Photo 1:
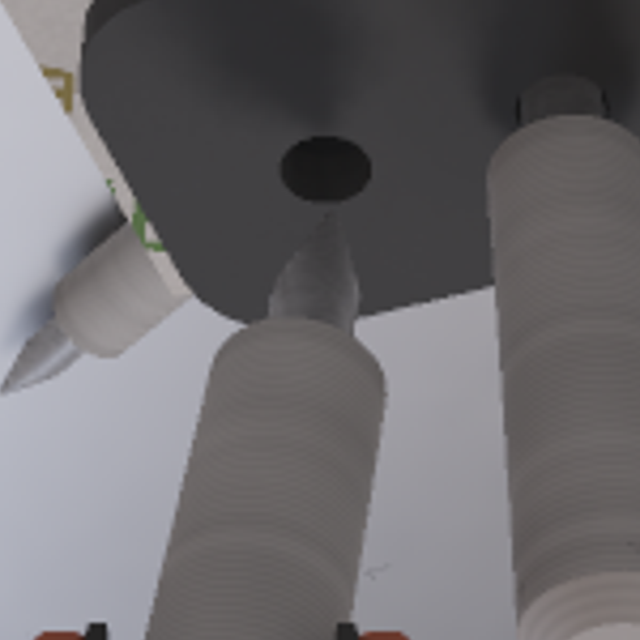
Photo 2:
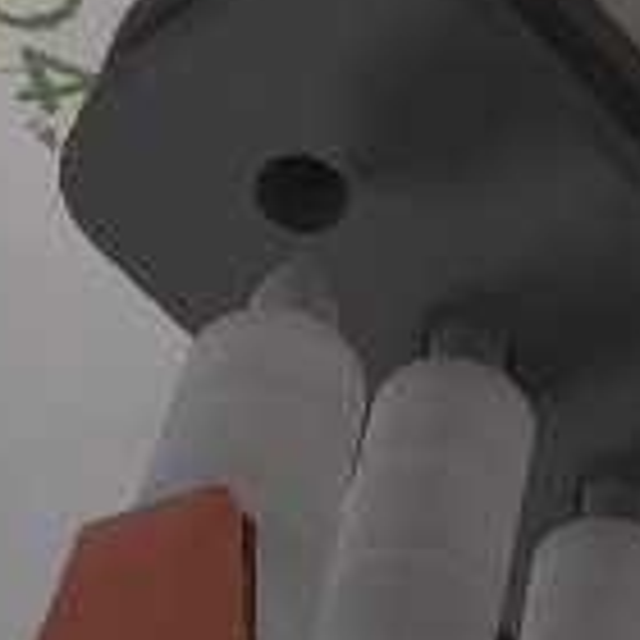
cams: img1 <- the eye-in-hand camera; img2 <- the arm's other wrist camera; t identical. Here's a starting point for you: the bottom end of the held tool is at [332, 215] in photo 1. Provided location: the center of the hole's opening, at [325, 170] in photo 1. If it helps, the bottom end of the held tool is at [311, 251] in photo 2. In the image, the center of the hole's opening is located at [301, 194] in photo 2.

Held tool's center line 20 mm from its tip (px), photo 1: [291, 418]
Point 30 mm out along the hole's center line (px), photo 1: [326, 512]
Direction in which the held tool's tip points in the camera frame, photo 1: [0.16, -0.72, 0.67]
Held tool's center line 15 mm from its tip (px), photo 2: [278, 371]
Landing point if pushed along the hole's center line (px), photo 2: [329, 193]
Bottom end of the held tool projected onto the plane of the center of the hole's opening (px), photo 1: [332, 150]
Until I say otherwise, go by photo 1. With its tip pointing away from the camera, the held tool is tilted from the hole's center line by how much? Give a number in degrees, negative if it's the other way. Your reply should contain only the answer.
7
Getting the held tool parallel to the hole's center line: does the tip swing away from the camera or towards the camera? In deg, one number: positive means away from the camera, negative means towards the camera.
-7
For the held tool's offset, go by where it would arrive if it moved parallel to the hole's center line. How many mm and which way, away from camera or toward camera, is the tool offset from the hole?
1.9 mm toward the camera.
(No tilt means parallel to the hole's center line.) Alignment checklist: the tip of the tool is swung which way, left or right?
right
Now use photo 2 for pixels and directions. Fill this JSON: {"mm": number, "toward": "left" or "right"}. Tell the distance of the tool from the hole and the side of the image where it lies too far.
{"mm": 1.7, "toward": "right"}
